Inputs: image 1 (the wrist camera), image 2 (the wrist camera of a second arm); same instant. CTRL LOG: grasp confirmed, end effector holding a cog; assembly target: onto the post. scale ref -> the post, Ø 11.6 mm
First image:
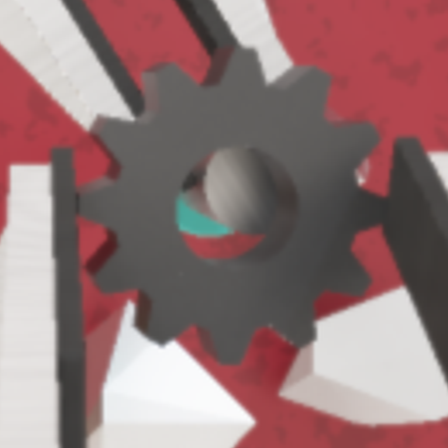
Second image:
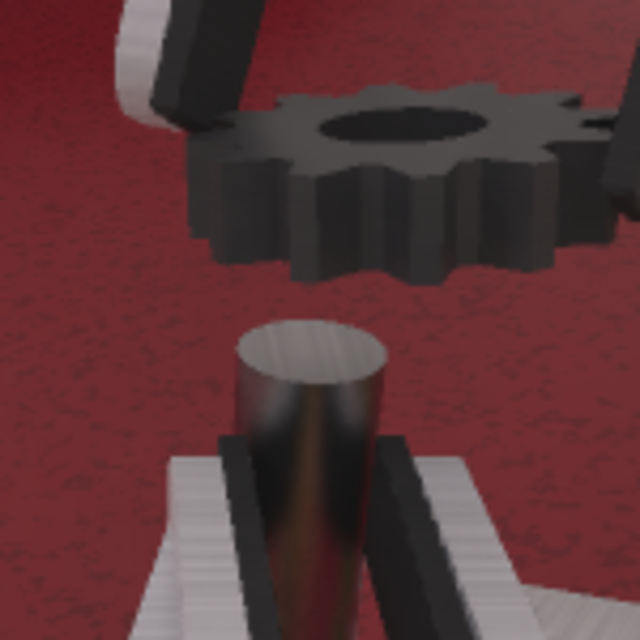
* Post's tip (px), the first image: x=257, y=183
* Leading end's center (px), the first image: x=219, y=201
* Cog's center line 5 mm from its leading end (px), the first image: x=232, y=206
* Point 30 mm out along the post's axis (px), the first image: x=312, y=195
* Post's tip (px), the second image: x=311, y=350
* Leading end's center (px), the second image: x=400, y=223
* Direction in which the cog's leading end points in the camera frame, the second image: [0.08, 0.90, 0.44]
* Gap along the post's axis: 11.1 mm
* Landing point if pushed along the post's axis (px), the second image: x=385, y=360
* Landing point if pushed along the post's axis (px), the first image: x=206, y=196
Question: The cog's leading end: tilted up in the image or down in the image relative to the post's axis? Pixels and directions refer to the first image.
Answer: Up
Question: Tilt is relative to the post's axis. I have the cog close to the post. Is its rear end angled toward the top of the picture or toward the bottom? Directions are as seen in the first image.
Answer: Bottom
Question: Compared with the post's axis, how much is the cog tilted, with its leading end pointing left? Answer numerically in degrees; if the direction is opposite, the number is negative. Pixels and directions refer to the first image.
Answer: 7
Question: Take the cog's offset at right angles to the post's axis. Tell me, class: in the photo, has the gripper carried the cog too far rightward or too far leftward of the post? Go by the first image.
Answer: It has carried it too far leftward.
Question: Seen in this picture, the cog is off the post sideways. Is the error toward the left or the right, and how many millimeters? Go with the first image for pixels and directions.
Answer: Toward the left, 5.6 mm
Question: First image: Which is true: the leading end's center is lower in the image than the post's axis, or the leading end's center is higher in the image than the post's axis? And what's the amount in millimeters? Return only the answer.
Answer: Lower, 1.4 mm
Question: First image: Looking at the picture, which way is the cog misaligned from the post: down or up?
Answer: Down
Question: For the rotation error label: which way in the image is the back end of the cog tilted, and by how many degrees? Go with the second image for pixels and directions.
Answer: Left, 5°
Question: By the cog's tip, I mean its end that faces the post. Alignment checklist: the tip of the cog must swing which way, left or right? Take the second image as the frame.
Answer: left
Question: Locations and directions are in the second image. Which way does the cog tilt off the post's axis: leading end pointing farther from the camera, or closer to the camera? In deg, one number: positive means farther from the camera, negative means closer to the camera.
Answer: -6
